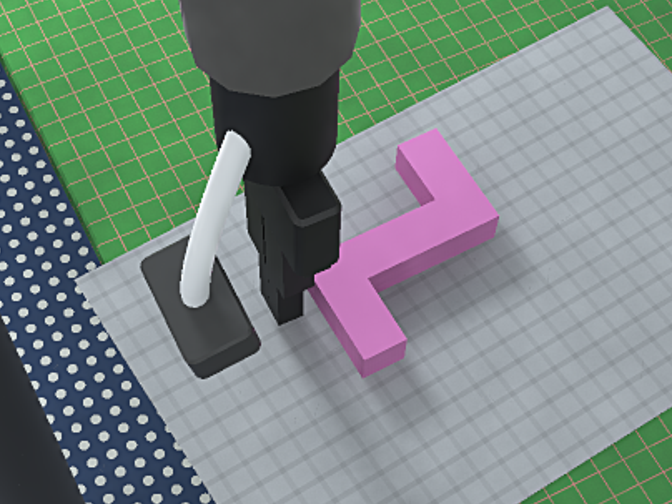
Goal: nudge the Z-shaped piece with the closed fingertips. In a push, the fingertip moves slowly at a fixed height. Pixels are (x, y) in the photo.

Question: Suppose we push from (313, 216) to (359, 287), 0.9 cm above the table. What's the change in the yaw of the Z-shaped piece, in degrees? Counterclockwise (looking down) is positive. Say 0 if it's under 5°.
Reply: 25

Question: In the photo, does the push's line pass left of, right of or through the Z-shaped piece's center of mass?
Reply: Left of it

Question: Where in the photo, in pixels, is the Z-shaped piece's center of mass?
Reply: (400, 249)

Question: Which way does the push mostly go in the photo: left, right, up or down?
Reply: down
